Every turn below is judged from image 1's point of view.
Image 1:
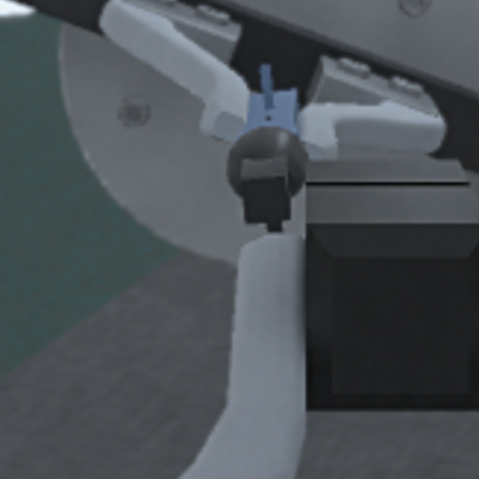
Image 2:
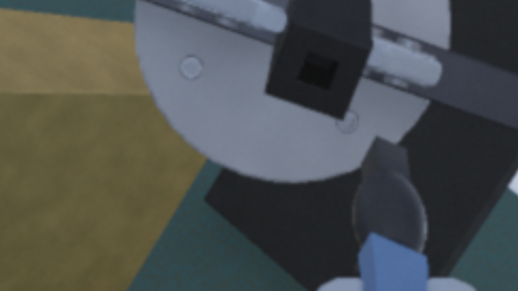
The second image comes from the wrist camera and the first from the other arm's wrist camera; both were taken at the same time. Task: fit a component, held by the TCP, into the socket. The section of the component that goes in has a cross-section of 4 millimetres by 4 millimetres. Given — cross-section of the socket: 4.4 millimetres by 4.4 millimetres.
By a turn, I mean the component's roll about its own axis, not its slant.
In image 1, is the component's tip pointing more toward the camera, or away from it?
toward
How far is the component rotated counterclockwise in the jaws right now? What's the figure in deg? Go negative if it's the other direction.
26
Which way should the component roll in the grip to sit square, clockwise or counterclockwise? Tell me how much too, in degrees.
clockwise, 26°
